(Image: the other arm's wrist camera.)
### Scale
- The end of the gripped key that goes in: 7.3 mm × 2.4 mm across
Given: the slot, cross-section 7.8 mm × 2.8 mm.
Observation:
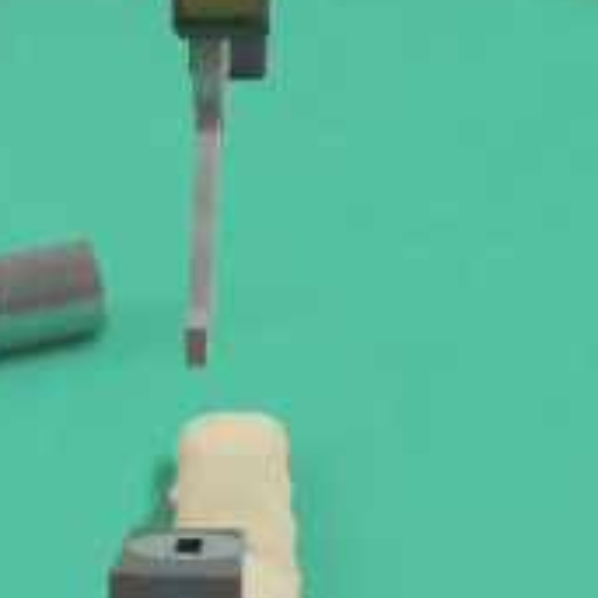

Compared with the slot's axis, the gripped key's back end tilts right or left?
right
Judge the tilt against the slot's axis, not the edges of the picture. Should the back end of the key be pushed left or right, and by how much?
Left, 2°
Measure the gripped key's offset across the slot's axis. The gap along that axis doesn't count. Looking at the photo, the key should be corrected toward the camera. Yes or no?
Yes
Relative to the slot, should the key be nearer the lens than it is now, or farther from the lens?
Nearer
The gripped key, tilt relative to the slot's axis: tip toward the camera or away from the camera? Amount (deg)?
20° toward
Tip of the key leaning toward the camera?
Yes
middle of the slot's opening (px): (189, 546)
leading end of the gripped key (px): (196, 366)
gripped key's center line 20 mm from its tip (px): (204, 195)
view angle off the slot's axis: 78°
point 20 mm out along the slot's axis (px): (191, 357)
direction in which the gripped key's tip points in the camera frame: [-0.05, 0.96, -0.28]
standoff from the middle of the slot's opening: 1.9 cm
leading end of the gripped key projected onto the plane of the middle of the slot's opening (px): (194, 539)
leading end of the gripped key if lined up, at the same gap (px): (191, 368)
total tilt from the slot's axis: 20°
